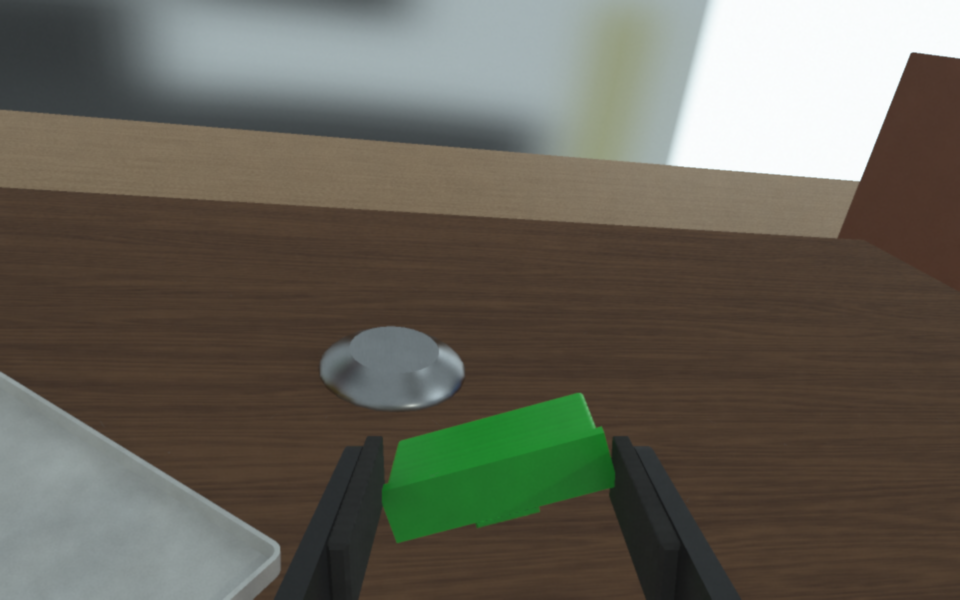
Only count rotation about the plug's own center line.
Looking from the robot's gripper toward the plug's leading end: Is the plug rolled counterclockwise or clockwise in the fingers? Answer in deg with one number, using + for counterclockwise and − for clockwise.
16
